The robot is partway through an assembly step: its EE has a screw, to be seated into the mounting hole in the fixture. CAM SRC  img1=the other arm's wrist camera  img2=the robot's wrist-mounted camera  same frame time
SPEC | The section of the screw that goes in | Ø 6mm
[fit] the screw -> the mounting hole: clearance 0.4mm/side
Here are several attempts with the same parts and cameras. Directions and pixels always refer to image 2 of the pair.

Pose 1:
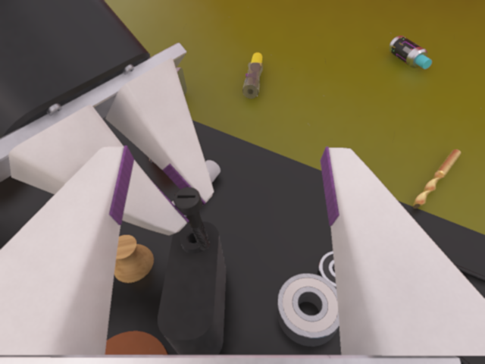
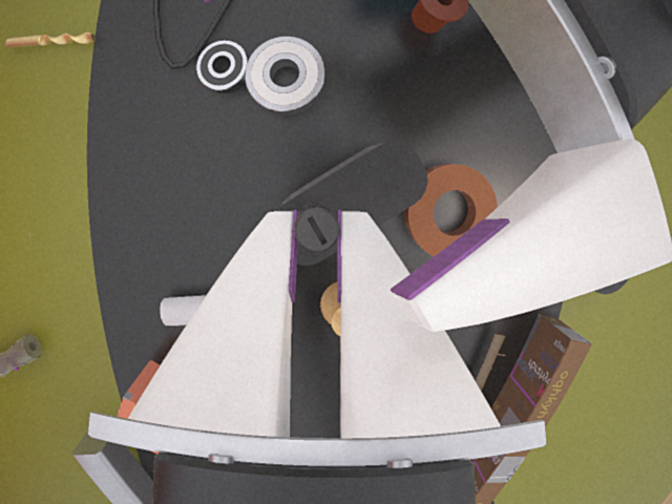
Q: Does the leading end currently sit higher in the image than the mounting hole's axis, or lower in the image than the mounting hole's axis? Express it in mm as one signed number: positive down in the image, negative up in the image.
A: -8
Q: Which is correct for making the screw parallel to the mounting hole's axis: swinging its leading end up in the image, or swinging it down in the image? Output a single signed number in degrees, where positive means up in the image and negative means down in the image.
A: 0
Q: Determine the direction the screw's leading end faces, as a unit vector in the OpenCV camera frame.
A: [-0.10, -0.24, 0.96]

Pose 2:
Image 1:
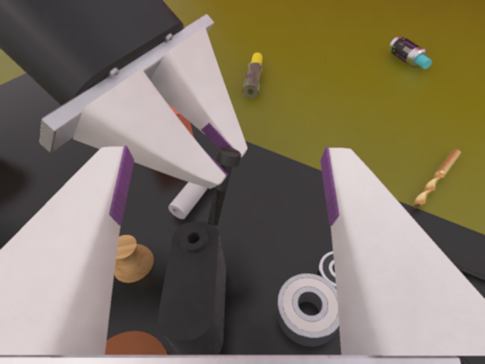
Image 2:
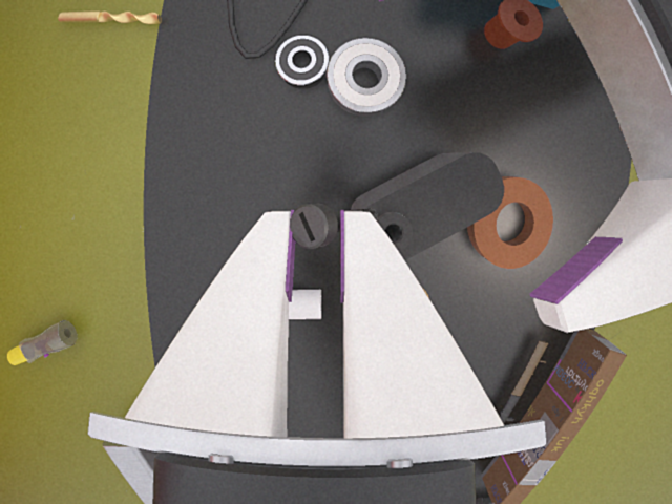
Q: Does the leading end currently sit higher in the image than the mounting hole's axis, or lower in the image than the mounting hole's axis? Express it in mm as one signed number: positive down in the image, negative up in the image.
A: -7
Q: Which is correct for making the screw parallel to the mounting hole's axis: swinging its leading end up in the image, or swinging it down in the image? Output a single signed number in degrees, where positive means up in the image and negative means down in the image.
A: 4
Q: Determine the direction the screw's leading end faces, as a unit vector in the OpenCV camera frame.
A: [0.47, -0.15, 0.87]

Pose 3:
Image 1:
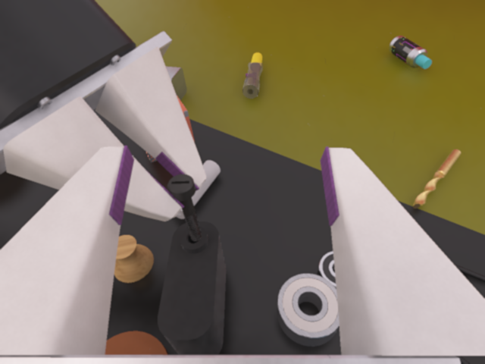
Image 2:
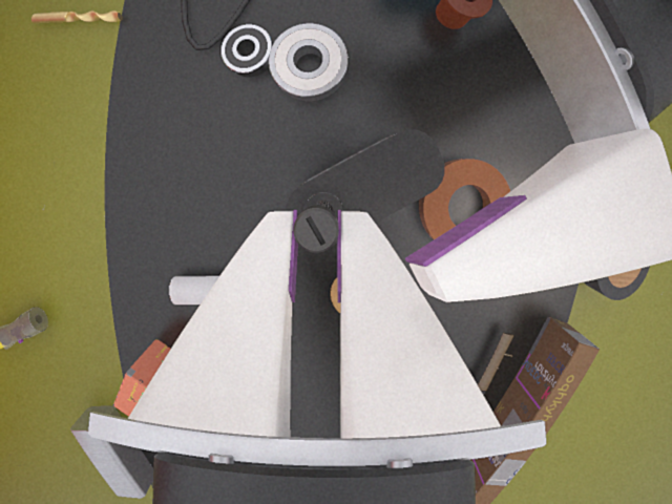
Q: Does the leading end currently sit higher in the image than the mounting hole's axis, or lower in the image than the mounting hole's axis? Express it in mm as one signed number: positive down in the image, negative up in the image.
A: -2
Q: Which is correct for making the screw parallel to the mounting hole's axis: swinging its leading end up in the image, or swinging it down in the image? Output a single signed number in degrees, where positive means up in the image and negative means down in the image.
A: 0
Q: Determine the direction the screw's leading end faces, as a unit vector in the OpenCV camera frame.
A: [0.01, -0.25, 0.97]
